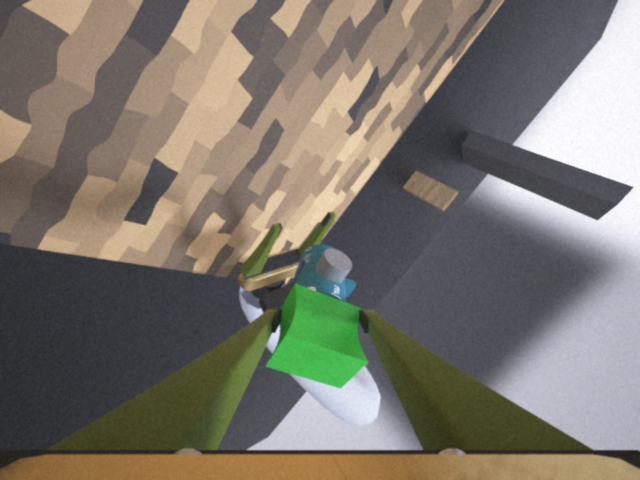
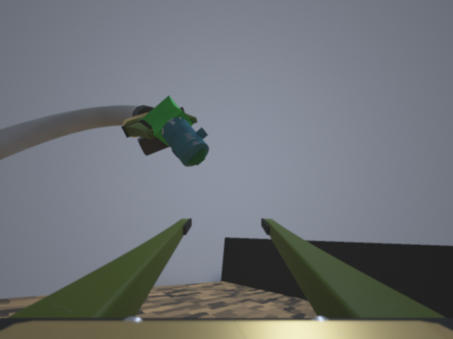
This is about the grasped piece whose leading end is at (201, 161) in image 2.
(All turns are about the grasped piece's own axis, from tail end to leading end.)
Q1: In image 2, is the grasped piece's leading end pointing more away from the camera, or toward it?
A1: toward

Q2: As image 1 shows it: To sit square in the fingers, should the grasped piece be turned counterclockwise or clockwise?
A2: counterclockwise

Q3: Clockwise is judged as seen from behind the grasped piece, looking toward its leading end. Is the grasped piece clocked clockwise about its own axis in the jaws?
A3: yes
